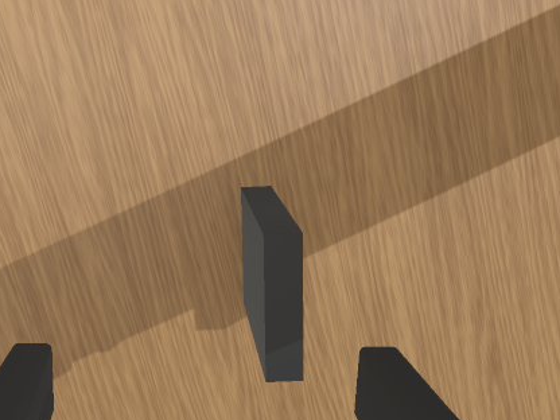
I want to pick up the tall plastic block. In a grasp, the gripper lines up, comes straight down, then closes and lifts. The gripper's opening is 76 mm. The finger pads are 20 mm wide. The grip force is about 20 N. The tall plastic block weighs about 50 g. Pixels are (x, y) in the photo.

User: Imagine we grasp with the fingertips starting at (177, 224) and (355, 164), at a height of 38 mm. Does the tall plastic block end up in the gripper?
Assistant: No
